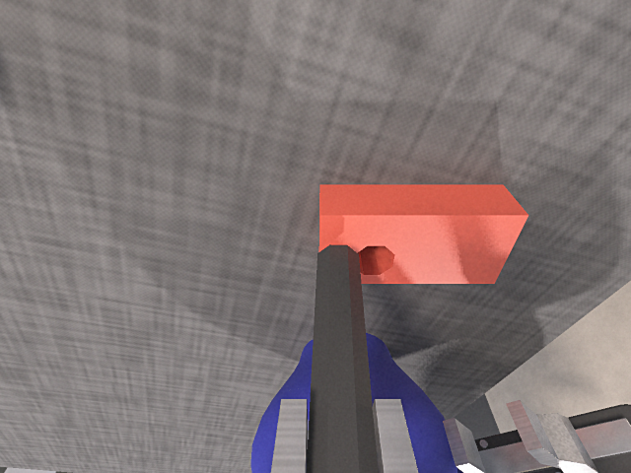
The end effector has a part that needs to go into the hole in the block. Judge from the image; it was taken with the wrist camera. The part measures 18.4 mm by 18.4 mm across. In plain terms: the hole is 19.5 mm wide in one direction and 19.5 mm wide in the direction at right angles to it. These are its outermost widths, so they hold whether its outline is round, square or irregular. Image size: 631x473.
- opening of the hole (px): (373, 260)
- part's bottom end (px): (337, 260)
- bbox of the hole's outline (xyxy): [353, 245, 394, 274]
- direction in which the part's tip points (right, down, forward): [0.04, -0.63, 0.77]
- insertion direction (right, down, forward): [0.00, -0.64, 0.77]
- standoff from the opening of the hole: 8.3 mm
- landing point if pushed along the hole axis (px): (336, 247)

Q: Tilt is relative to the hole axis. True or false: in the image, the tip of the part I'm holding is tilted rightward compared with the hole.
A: True

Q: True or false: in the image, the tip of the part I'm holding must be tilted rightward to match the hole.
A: False

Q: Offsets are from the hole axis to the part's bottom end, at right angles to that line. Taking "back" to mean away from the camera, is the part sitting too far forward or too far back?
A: too far forward

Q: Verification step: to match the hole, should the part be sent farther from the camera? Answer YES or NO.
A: YES

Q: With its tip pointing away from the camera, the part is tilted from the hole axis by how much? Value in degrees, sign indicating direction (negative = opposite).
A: 0
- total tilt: 2°
